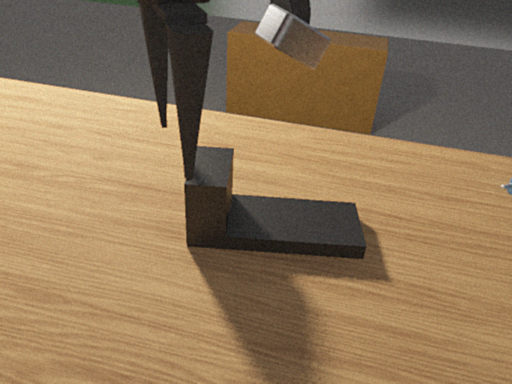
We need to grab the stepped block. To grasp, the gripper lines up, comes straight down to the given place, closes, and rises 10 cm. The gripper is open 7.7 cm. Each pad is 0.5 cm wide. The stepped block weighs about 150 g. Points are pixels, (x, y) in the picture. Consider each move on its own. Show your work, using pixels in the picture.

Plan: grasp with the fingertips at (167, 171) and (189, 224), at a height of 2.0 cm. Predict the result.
Way in: a finger hits the stepped block at (186, 184).
Answer: A finger hits the stepped block on the way in.

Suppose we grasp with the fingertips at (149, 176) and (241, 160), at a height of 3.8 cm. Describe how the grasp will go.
Way in: clear.
The fingers overlap it by 1.8 cm from their tips.
They meet a corner or a slope.
That's too steep for friction to hold.
Answer: It slips out as the fingers close.
